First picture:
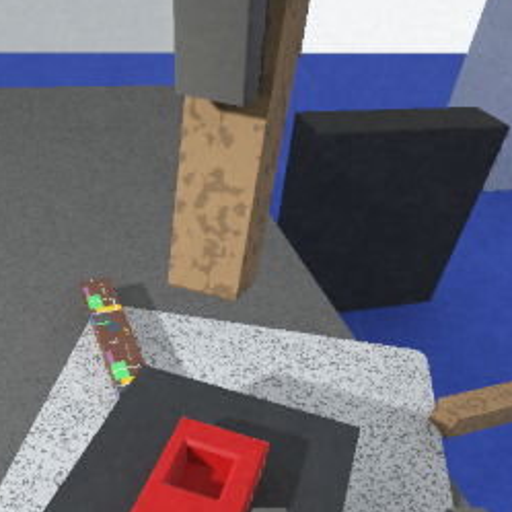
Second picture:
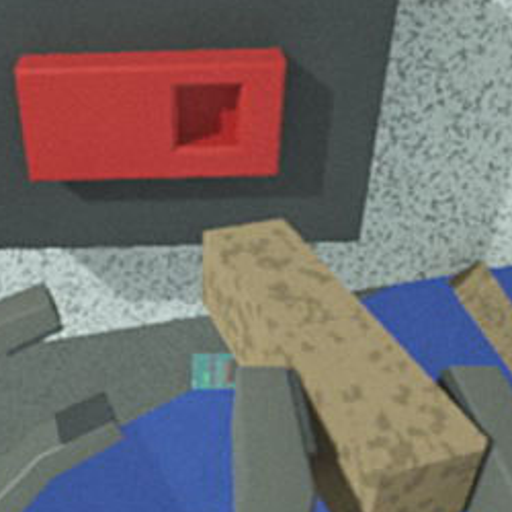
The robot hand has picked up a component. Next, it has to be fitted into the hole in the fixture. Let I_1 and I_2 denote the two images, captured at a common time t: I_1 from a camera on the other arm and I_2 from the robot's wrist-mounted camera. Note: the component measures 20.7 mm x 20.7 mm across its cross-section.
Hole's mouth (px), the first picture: (202, 468)
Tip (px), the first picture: (213, 285)
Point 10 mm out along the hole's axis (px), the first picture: (203, 455)
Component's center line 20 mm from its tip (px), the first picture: (223, 214)
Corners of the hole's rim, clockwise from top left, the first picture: (187, 441), (235, 457), (218, 497), (167, 481)
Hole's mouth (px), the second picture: (208, 119)
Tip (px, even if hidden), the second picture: (240, 259)
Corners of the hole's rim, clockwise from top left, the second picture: (176, 89), (242, 87), (239, 148), (177, 149)
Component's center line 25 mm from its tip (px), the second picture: (283, 317)
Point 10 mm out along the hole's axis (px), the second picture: (210, 130)
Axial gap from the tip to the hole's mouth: 91.8 mm
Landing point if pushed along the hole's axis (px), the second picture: (213, 117)
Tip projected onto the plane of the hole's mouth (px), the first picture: (201, 465)
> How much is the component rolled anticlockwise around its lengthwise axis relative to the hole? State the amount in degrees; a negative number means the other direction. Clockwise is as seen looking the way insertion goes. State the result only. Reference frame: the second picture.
-2
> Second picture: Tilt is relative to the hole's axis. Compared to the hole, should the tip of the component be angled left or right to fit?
Right.
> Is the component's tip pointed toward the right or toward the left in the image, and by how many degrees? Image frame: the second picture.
Toward the left, 17°
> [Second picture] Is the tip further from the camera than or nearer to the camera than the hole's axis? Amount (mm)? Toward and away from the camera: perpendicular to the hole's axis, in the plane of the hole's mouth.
0.5 mm nearer
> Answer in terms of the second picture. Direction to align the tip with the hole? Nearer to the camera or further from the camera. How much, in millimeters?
0.5 mm further
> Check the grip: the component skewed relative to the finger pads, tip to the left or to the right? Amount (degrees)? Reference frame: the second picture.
17° left
